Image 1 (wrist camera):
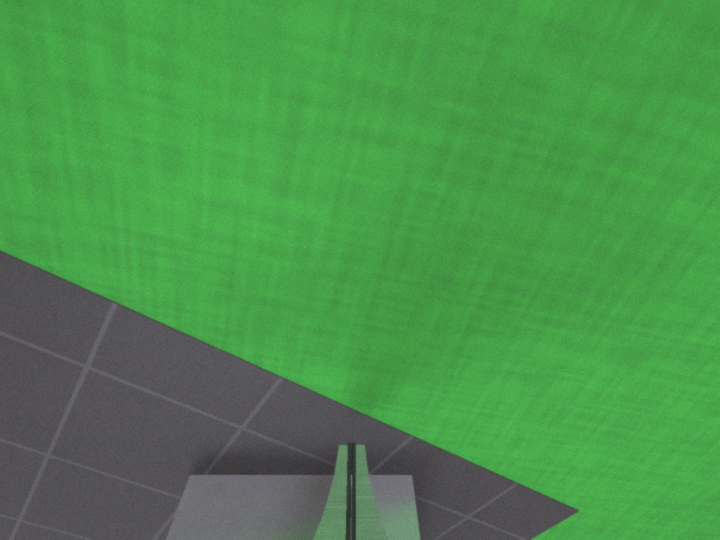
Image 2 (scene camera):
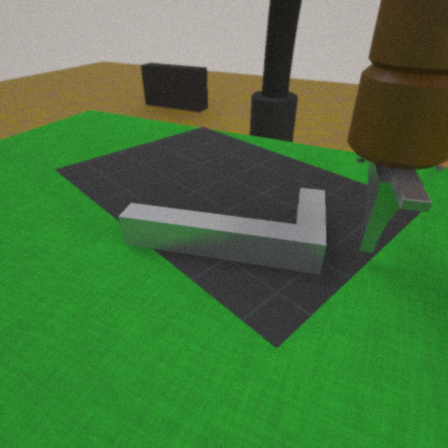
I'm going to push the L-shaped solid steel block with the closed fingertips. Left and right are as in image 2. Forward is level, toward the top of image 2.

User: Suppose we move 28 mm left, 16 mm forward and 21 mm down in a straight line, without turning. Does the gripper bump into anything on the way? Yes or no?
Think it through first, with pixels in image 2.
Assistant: Path of the gripper's tip: (365, 249) to (319, 256)
Height above the table: 13 mm to -8 mm
After 24 mm, a finger hits the table at (342, 255).
Answer: Yes
